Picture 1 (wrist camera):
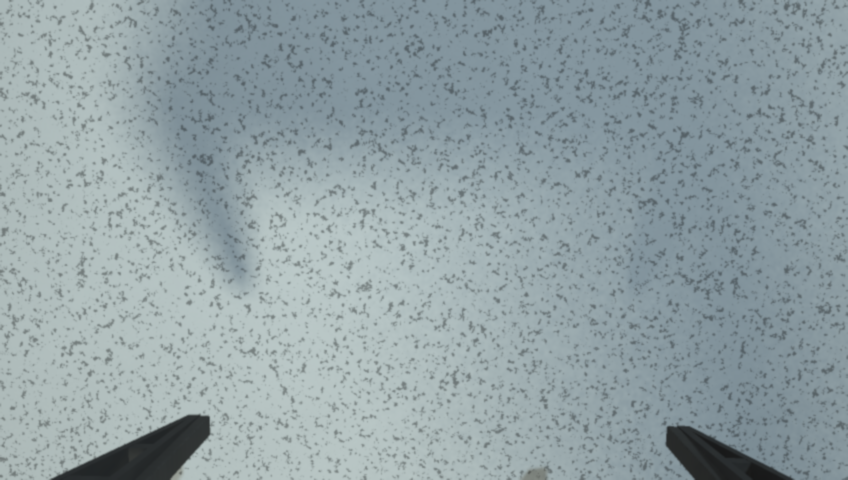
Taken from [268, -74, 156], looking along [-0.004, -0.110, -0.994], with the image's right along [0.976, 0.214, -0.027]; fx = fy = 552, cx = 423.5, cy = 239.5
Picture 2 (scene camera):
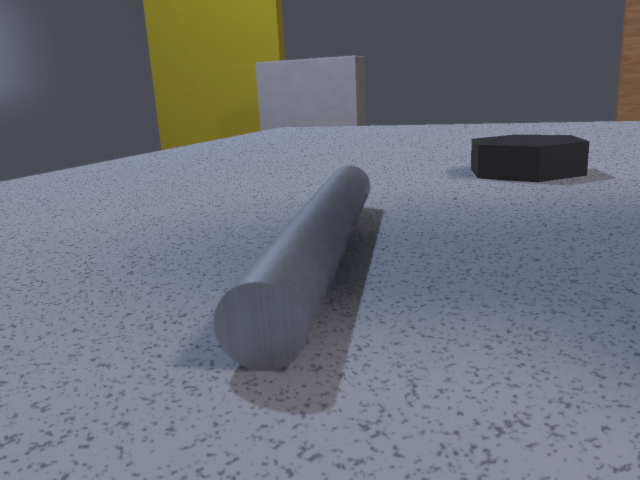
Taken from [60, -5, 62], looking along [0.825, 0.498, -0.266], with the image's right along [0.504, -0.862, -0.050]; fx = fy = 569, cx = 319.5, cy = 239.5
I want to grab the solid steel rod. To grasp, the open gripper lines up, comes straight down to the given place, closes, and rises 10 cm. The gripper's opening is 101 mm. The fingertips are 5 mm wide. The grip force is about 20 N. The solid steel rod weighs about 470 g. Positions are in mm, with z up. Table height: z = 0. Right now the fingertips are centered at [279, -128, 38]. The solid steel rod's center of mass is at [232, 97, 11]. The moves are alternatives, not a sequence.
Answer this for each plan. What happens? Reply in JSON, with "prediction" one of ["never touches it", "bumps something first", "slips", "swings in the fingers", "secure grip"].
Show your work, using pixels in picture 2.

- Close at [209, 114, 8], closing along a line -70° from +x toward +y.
Open fingertips: [115, 248] and [396, 250]
Their height above the table: 8 mm
Way in: clear.
The fingers overlap it by 14 mm from their tips.
Width at the pads: 21 mm
Once gripped, the pads press on it about 5° from head-on.
Weight: about 470 g
Center of mass: [322, 229], 16 mm horizontally from the middle of where it's gripped
The pads can hold that.
Answer: {"prediction": "secure grip"}

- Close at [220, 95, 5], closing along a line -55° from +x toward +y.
Open fingertips: [162, 264] and [453, 243]
Their height above the table: 5 mm
Way in: clear.
The fingers overlap it by 16 mm from their tips.
Width at the pads: 22 mm
Once gripped, the pads press on it about 15° from head-on.
Weight: about 470 g
Center of mass: [322, 229], 12 mm horizontally from the middle of where it's gripped
The pads can hold that.
Answer: {"prediction": "secure grip"}

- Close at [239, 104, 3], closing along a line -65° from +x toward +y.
Open fingertips: [190, 245] and [453, 240]
Their height above the table: 3 mm
Way in: clear.
The fingers overlap it by 18 mm from their tips.
Width at the pads: 21 mm
Once gripped, the pads press on it head-on.
Weight: about 470 g
Center of mass: [322, 229], 9 mm horizontally from the middle of where it's gripped
The pads can hold that.
Answer: {"prediction": "secure grip"}
